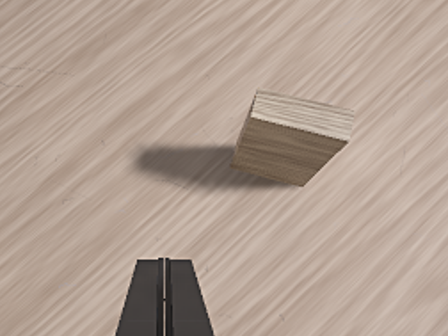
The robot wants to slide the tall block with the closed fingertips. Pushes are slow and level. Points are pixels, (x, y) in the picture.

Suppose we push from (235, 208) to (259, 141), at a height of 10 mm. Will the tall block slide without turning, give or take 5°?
No
